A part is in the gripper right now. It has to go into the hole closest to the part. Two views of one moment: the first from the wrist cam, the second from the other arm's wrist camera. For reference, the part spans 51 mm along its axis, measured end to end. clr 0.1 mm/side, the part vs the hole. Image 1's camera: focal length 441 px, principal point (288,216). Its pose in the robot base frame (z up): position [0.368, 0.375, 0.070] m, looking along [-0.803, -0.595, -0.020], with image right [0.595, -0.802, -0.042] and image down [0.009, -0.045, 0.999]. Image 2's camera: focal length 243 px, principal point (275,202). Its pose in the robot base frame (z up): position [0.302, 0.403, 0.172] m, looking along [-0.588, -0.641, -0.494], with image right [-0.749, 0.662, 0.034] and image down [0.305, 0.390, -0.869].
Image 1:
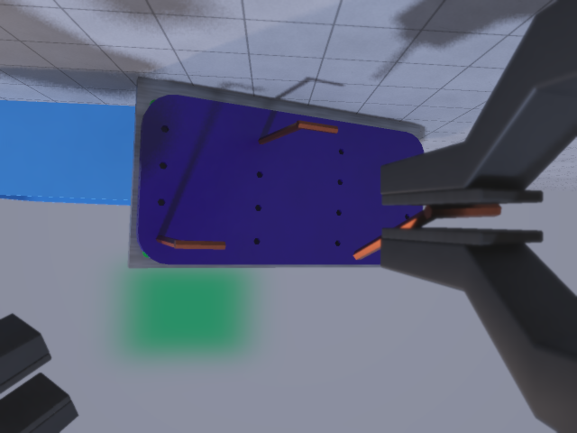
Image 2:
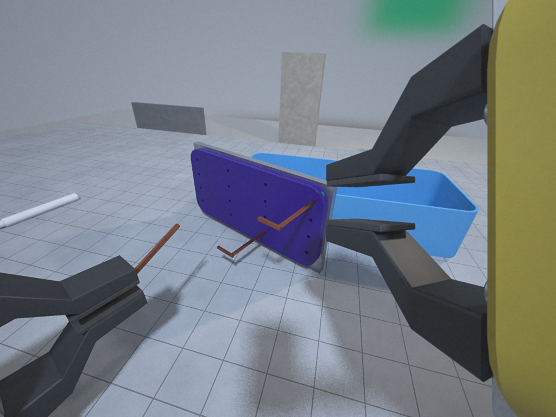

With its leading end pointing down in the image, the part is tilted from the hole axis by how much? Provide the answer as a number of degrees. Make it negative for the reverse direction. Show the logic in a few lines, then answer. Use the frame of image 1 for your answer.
Leading end at (357,255)
50 mm back along its center line: (435,211)
If it were straight, that would be at (476,271)
The difference has a component of 53.9 px up in the image
At about 4.2 px/mm, that's 53.9 / 4.2 = 12.8 mm
Its tail end leans asin(12.8 / 50) = 15° that way, so its leading end points down in the image
Final answer: 15

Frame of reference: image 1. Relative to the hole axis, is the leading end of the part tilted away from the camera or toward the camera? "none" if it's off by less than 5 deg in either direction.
Away

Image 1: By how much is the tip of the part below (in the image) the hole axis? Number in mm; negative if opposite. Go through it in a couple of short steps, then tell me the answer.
Leading end at (357,255), hole at (256,241)
Gap along the axis ≈ 85.8 mm
Pushed straight in, it lands at (263,242)
Its miss has a component of 0.0 px down in the image
Scale that way ≈ 1.94 px/mm
Offset = 0.0 / 1.94 = 0.0 mm
Final answer: 0.0

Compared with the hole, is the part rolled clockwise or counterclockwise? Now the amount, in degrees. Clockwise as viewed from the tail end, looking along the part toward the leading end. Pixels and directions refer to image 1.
Unclear from this view: somewhere between 24 deg clockwise and 13 deg counterclockwise. A closer look or another angle would help.
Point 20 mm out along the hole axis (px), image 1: (272,243)
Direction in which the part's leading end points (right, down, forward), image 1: [-0.22, 0.29, 0.93]
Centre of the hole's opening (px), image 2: (265,184)
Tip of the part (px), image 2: (178,225)
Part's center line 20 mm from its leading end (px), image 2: (156,248)
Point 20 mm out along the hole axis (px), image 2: (250,192)
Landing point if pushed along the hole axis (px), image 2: (262,183)

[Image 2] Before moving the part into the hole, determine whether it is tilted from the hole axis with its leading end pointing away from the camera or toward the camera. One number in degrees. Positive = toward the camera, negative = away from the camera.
0
